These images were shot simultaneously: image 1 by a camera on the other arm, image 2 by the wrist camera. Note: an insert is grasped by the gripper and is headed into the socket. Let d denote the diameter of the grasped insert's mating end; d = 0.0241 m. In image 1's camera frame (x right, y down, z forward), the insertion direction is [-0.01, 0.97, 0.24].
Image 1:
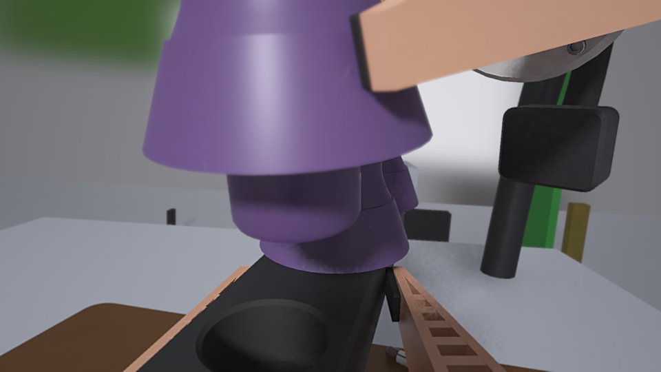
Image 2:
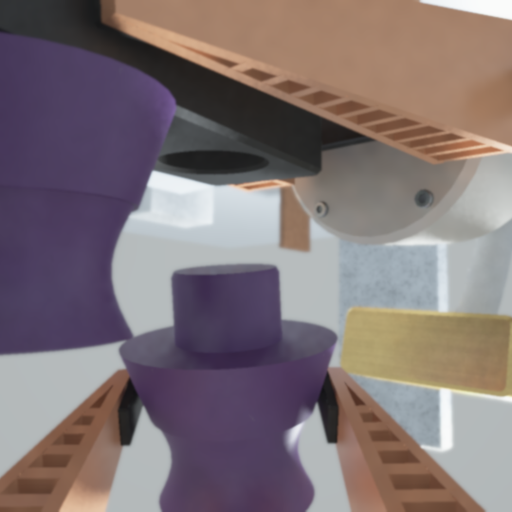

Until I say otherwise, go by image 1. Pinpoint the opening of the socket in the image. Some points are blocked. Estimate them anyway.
(266, 333)
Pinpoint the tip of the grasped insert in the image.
(297, 214)
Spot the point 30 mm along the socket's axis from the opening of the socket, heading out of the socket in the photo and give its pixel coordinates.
(262, 188)
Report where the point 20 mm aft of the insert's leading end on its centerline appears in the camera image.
(290, 108)
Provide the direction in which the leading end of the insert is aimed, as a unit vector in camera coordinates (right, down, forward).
[0.04, 0.94, 0.34]
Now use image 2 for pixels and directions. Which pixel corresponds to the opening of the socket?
(211, 163)
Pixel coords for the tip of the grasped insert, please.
(225, 268)
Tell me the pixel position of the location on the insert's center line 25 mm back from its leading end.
(230, 378)
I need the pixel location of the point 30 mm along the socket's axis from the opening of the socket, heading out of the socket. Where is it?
(212, 292)
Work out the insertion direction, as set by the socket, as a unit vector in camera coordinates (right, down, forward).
[-0.01, -1.00, 0.04]
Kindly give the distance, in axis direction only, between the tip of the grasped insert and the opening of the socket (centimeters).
2.47
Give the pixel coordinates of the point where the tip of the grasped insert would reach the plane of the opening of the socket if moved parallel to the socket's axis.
(224, 158)
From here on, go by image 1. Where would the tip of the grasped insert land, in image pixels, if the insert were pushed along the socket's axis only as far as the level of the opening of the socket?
(298, 329)
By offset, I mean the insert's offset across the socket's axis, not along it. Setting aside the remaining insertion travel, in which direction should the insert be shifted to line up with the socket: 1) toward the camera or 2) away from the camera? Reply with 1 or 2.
1
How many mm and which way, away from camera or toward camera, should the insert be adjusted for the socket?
0.7 mm toward the camera.
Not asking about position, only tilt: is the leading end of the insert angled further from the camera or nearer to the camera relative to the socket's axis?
Further
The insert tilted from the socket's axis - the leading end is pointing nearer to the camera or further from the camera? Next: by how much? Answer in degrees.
6 degrees further
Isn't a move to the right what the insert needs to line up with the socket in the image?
No
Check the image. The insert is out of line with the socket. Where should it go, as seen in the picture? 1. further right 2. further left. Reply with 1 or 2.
2
